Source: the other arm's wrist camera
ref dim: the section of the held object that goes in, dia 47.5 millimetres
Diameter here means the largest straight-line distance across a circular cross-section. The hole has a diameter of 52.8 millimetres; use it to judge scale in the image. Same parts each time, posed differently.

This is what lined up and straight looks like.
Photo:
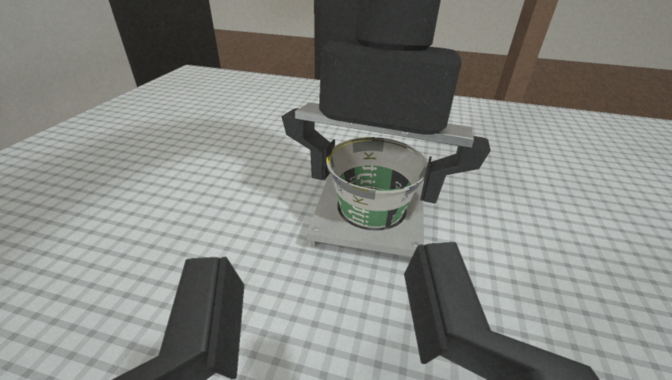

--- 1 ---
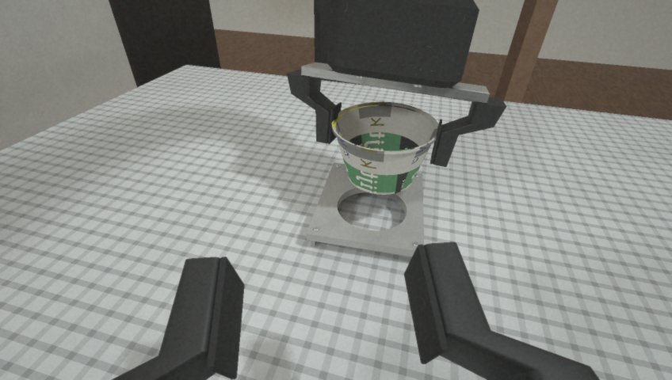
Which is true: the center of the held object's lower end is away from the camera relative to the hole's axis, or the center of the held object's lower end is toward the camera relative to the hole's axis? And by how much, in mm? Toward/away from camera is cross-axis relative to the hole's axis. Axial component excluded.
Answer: 6.8 mm away
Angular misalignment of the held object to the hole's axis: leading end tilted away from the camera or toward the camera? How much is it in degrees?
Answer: 2° away
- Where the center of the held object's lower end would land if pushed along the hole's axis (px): (376, 201)

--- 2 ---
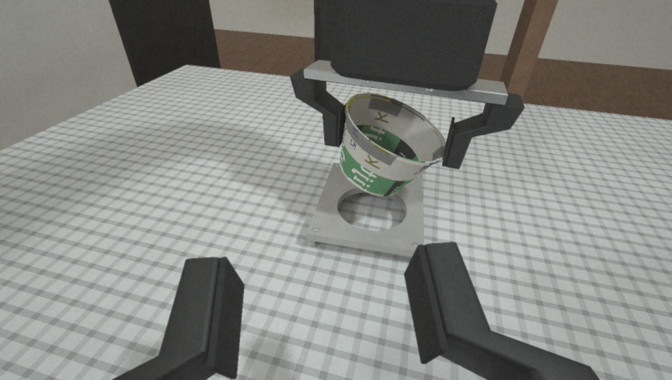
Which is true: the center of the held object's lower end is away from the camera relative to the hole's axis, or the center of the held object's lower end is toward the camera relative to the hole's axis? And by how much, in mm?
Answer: 0.4 mm away
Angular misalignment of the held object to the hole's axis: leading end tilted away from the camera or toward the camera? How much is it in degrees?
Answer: 4° away
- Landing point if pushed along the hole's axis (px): (367, 205)

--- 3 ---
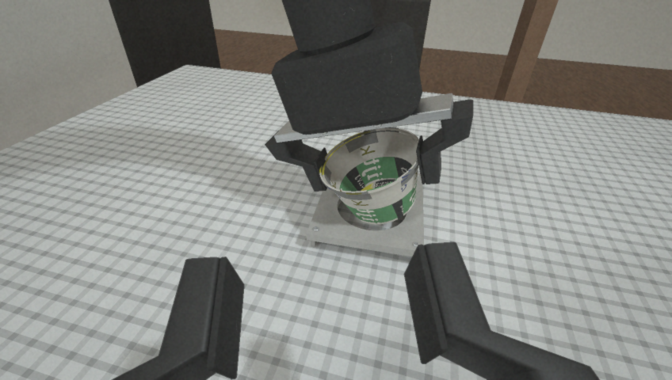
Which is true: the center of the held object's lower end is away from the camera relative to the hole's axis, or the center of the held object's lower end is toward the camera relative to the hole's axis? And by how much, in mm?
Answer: 1.4 mm toward
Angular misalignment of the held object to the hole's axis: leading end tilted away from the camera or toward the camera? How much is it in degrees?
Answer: 7° away
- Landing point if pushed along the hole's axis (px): (381, 209)

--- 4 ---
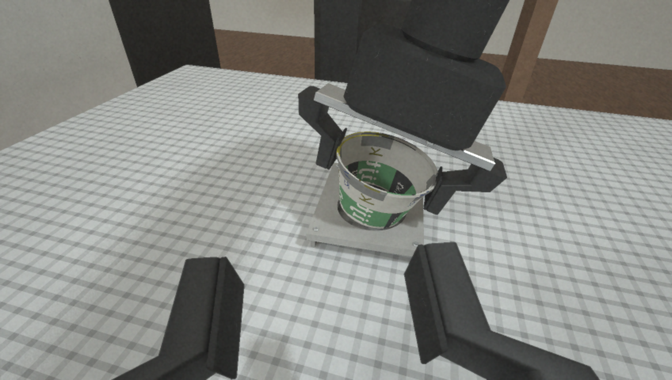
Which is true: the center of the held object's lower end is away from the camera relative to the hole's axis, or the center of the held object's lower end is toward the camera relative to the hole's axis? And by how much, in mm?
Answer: 4.8 mm toward
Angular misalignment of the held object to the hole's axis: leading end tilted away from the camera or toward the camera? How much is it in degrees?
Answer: 2° away
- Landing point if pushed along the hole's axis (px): (370, 210)

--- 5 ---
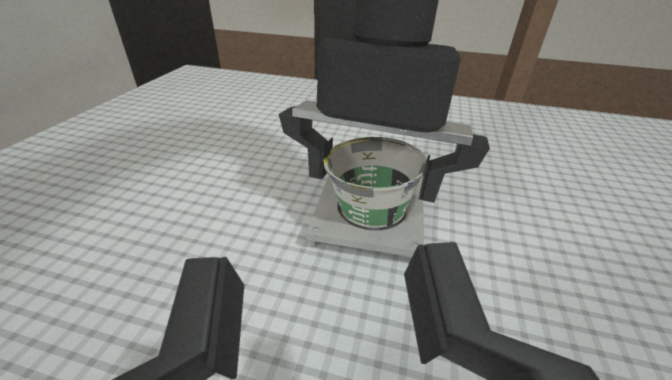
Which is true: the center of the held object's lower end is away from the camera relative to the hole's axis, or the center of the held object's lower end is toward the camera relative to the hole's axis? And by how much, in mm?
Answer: 2.7 mm toward
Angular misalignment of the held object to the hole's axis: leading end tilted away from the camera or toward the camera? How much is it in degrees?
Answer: 1° toward
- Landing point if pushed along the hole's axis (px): (372, 209)

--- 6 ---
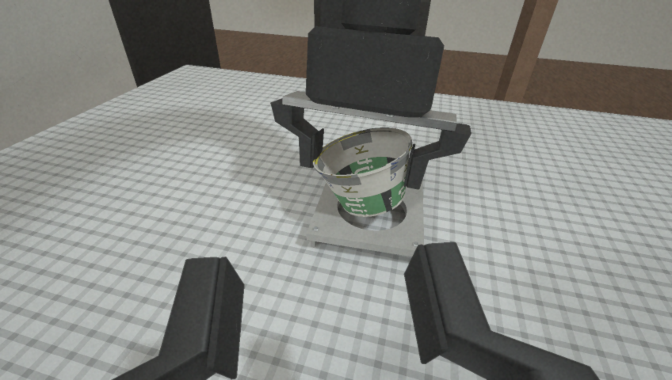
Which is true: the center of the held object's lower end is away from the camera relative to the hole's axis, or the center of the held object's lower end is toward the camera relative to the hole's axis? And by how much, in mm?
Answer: 2.4 mm away
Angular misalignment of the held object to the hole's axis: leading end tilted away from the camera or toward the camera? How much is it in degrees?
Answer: 3° toward
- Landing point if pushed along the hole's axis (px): (372, 204)

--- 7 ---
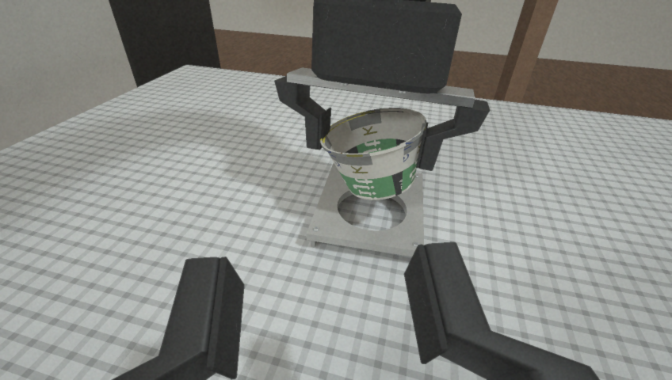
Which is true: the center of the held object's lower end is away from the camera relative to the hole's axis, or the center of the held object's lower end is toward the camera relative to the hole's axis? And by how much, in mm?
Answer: 1.2 mm away
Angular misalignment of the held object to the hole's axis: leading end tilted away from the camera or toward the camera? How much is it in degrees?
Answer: 2° toward
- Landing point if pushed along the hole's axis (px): (377, 206)
